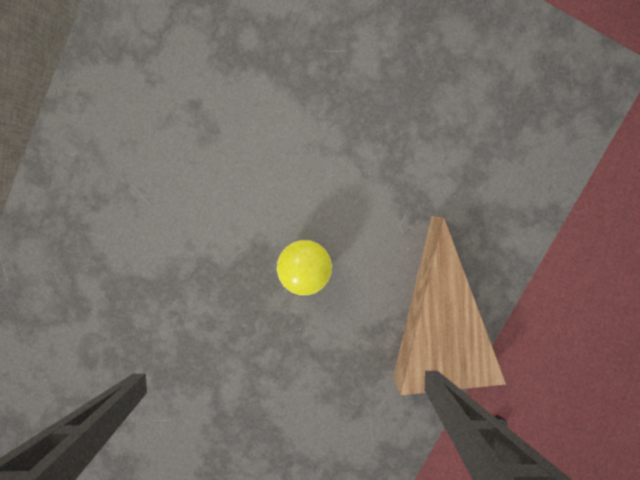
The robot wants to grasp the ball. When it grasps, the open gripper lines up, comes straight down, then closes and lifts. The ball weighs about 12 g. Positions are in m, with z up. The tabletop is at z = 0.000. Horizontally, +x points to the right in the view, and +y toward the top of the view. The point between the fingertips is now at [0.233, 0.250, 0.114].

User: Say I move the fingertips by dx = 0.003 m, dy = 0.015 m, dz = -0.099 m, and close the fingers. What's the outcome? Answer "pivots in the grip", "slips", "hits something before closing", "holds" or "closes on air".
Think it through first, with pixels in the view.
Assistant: Open fingertips: [231, 271] and [377, 270]
Their height above the table: 0.016 m
Way in: clear.
The fingers overlap it by 0.018 m from their tips.
Width at the pads: 0.033 m
Once gripped, the pads press on it head-on.
Weight: about 12 g
Center of mass: [304, 267], 0.003 m horizontally from the middle of where it's gripped
The pads can hold that.
Answer: holds
